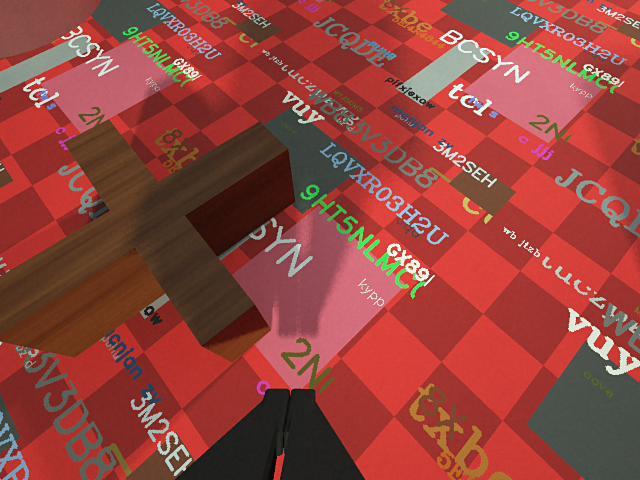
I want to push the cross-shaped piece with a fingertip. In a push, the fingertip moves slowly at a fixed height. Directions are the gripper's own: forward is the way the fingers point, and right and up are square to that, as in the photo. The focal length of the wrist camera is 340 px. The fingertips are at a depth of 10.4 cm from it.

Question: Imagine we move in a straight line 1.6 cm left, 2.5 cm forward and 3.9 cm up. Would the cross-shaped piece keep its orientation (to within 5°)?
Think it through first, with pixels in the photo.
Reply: The push goes from (290, 399) to (251, 260).
In the photo, it goes mostly up.
The center of mass is at (168, 237). Projected to the push's height, it's at (171, 240).
The push's line passes right of the center of mass.
Pushing up, right of the center of mass, turns it counterclockwise.
Answer: No

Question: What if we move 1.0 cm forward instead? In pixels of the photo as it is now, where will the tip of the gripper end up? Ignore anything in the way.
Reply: (293, 381)
